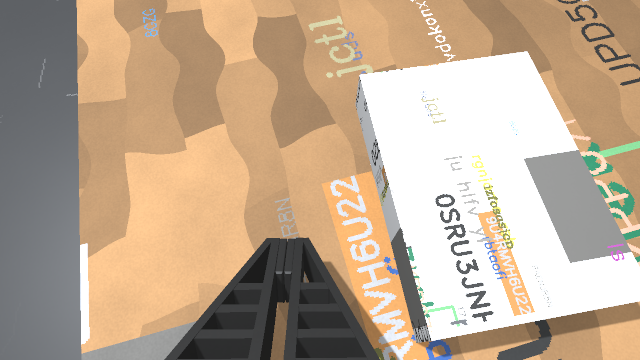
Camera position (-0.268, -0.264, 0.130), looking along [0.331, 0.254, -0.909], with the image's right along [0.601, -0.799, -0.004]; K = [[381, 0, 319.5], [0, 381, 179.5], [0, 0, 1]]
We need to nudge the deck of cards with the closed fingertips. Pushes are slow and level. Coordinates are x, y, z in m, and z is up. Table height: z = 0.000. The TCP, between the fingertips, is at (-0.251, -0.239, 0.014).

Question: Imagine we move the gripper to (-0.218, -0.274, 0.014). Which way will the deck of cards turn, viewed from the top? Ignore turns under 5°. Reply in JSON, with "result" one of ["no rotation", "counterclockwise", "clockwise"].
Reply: {"result": "counterclockwise"}

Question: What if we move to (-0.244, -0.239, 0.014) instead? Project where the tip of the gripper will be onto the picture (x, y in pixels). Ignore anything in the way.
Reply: (304, 235)

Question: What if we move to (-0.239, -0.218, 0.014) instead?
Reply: (263, 185)

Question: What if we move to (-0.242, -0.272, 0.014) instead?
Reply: (396, 294)
